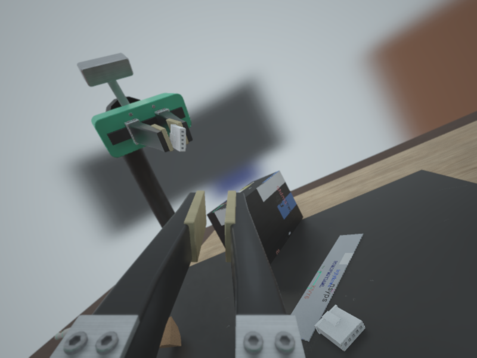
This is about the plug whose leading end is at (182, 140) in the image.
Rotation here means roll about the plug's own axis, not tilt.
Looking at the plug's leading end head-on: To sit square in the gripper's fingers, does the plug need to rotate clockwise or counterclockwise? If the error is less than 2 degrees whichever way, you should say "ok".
counterclockwise
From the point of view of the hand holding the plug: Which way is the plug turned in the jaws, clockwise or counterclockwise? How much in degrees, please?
counterclockwise, 22 degrees
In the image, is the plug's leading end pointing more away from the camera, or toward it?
toward
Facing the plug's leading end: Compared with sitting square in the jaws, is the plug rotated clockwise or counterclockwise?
clockwise
